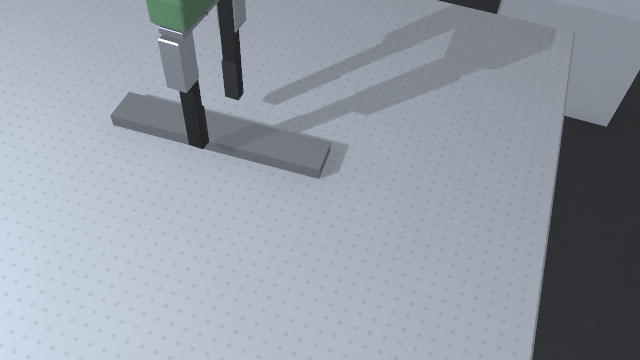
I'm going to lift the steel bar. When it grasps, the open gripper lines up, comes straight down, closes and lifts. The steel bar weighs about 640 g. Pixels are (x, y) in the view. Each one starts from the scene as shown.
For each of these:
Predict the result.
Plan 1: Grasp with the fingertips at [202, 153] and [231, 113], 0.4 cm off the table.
It's held firmly, and lifts cleanly.
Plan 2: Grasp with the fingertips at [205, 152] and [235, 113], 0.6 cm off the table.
It's held firmly, and lifts cleanly.
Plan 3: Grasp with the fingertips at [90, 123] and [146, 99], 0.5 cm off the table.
A finger hits the steel bar on the way in.
